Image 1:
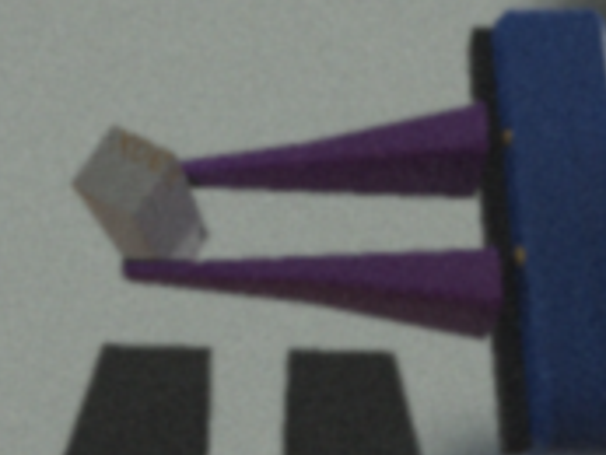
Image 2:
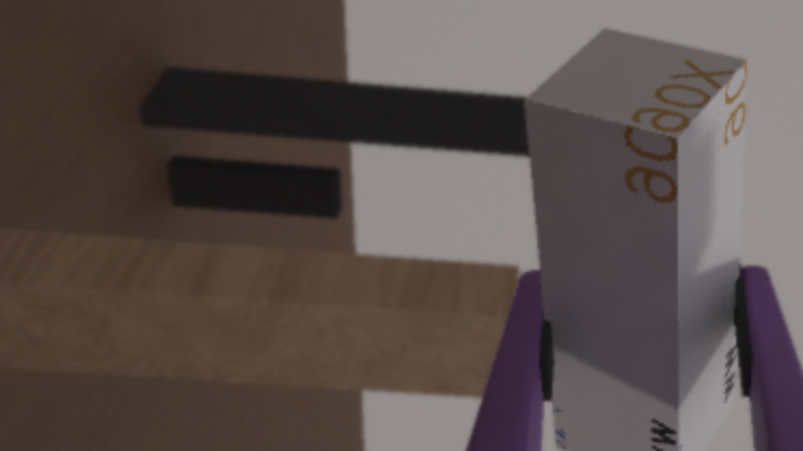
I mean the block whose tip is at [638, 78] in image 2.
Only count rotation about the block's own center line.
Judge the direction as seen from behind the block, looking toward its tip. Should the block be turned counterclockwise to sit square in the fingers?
no

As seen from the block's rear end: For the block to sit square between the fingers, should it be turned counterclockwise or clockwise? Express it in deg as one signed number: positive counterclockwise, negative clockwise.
-27

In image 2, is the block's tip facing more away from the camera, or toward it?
toward

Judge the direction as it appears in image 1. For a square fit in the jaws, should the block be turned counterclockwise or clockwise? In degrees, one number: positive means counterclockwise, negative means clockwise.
+27

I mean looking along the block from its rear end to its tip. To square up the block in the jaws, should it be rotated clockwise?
yes
